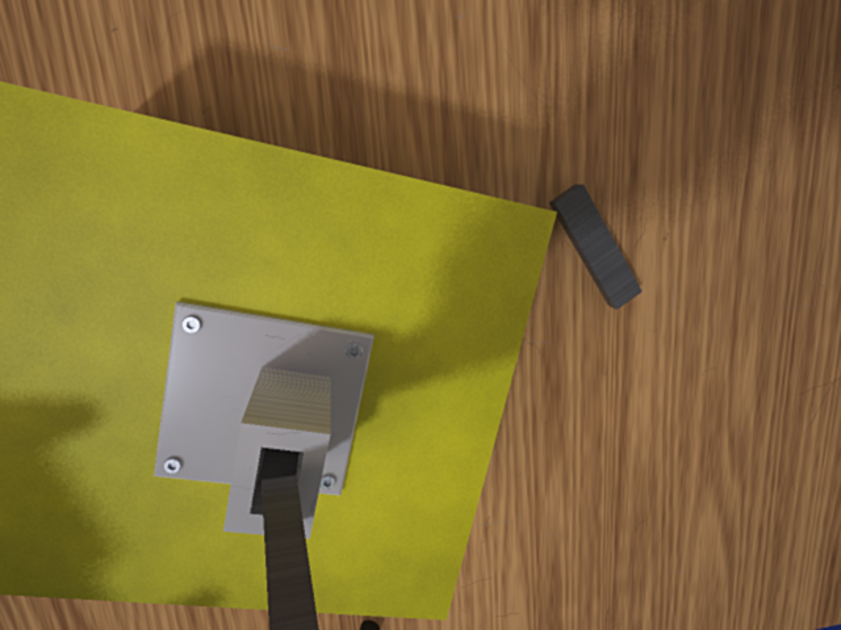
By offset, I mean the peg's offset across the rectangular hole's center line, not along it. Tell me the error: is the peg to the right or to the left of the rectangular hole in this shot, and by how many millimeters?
To the right, 1.6 millimeters
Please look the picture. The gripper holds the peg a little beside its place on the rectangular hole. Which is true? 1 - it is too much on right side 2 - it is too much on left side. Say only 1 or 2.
1
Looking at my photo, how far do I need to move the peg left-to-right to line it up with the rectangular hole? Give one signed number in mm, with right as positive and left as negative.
-1.6 mm
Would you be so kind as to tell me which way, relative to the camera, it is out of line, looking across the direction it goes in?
Away from the camera
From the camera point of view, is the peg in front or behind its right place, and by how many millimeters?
Behind, 3.2 mm
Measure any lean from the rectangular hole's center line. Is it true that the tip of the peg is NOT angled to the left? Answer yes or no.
no
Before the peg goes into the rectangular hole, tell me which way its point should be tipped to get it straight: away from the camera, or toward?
Away
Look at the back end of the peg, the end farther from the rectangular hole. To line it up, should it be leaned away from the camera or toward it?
Toward it
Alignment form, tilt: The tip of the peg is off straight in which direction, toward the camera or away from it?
The tip is off straight by 7° toward the camera.
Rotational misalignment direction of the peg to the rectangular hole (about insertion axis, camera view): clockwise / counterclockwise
counterclockwise
